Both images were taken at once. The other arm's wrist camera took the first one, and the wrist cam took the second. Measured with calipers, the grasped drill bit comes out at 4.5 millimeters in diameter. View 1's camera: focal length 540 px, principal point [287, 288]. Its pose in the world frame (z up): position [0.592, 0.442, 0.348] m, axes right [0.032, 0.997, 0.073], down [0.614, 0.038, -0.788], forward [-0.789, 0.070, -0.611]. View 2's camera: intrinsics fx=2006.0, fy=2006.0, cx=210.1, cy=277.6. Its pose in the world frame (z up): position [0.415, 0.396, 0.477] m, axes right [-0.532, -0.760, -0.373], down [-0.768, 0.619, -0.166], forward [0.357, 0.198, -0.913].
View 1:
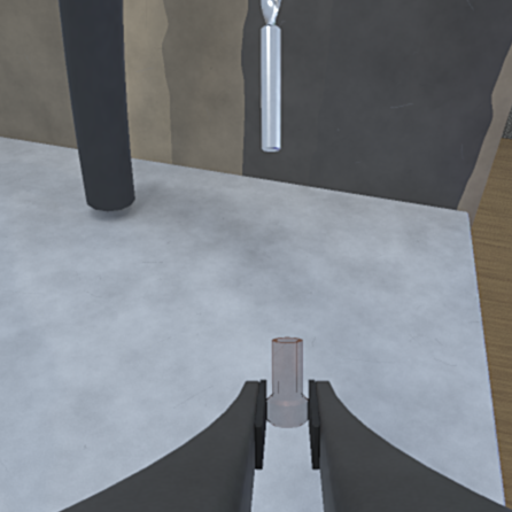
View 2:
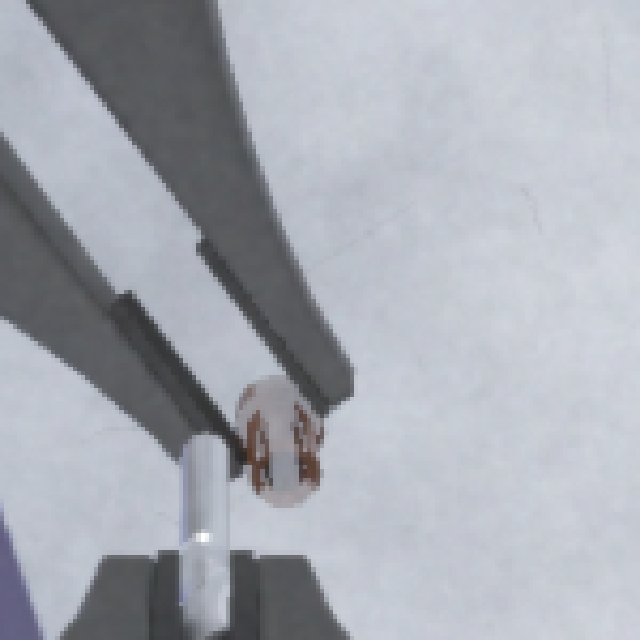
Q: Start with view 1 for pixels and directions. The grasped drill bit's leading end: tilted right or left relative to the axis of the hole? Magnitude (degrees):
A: 0°
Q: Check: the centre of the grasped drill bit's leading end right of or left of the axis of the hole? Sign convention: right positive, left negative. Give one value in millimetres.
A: -4
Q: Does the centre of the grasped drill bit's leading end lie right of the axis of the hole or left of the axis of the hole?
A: left
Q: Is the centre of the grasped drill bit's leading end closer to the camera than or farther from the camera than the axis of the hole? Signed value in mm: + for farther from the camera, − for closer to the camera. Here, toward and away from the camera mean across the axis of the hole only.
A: -22
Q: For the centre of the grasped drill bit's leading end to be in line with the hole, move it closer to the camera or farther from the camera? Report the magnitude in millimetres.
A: 22 mm farther
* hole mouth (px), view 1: [287, 340]
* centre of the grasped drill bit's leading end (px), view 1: [271, 150]
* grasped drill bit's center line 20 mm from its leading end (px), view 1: [270, 62]
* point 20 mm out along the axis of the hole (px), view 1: [287, 269]
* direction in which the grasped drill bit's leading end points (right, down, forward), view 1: [0.00, 0.99, 0.10]
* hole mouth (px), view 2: [285, 474]
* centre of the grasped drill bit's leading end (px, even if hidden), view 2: [205, 454]
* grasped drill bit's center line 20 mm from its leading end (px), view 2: [205, 528]
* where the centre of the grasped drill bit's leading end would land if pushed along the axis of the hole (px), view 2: [205, 321]
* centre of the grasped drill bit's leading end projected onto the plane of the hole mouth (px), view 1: [271, 357]
